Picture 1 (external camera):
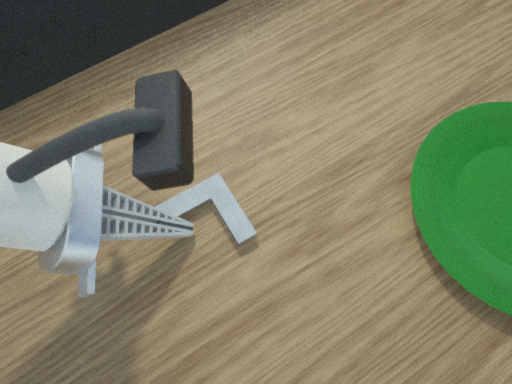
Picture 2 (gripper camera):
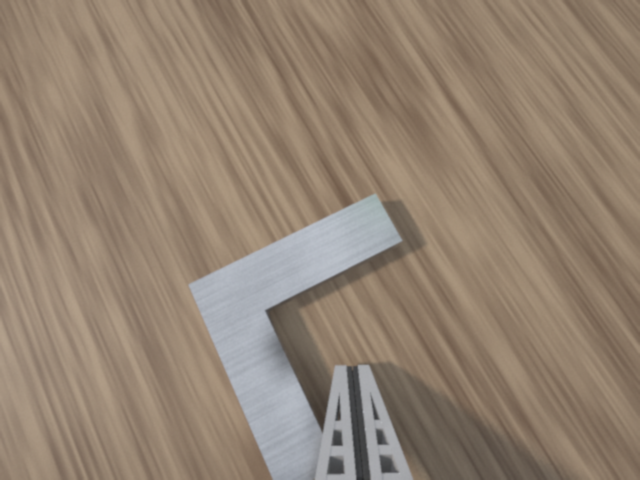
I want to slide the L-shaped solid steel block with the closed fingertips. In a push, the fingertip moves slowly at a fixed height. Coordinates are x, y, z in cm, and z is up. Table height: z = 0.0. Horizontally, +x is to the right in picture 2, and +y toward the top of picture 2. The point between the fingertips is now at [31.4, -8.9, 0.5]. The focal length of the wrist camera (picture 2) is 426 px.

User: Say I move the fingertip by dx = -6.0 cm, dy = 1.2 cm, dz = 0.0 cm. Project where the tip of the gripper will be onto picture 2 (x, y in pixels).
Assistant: [175, 336]

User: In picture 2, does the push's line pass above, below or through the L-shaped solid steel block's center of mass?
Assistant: Below it

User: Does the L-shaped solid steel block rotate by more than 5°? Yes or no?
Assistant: Yes
